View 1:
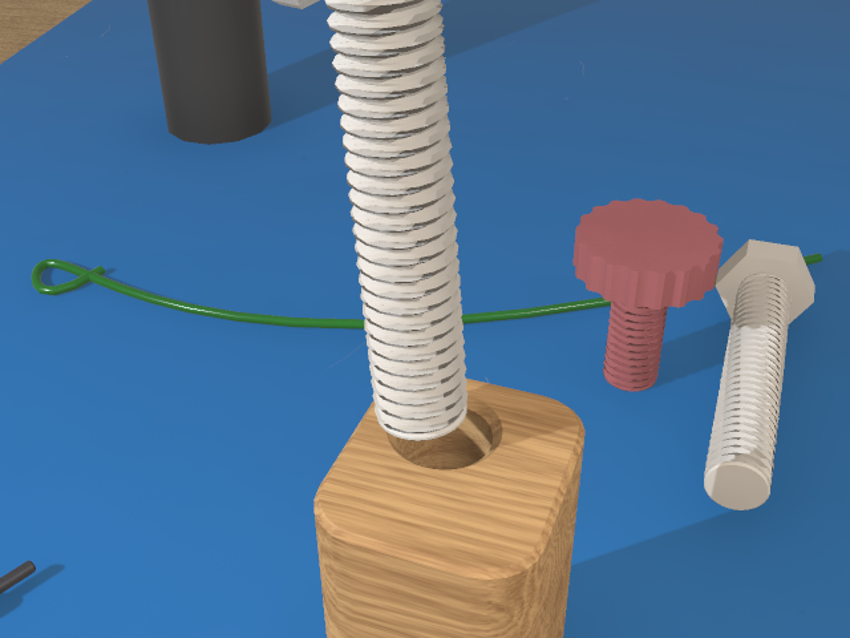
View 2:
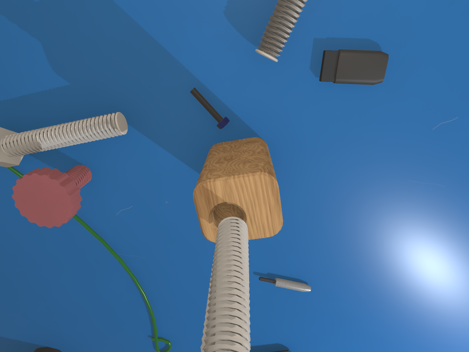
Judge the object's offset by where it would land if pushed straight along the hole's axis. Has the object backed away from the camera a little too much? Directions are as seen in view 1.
No
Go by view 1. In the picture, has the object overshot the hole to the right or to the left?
It has overshot to the left.
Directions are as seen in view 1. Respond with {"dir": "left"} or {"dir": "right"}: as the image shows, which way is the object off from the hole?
{"dir": "left"}
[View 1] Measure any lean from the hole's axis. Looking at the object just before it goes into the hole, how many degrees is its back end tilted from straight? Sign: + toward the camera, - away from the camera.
-2°
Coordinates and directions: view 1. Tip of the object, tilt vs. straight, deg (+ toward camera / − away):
2°
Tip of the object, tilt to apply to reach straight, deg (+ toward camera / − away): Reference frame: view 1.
-2°
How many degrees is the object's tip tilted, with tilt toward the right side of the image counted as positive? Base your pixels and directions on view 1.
4°
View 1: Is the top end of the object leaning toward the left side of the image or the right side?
Left side
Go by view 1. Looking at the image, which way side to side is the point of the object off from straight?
Right
